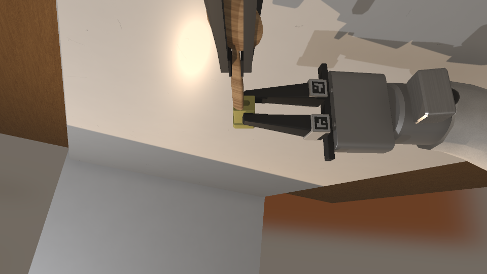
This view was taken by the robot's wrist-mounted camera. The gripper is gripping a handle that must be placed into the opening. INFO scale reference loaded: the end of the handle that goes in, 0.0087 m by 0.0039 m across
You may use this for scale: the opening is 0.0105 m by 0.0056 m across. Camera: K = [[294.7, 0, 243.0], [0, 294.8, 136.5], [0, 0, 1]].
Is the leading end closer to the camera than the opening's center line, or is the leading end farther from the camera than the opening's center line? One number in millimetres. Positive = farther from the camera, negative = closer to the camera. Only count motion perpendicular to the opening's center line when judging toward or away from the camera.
-12.2
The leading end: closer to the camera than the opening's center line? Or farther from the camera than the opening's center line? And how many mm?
Closer, 12.2 mm
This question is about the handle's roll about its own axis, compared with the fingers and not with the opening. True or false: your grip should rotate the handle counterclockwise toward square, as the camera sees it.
True
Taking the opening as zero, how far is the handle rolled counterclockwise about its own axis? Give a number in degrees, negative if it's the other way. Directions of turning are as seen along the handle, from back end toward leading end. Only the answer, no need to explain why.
-19
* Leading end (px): [238, 108]
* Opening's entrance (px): [244, 102]
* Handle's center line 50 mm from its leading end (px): [237, 81]
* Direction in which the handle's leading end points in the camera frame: [0.00, 0.27, 0.96]
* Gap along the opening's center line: 18.3 mm
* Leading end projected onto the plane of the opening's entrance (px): [238, 115]
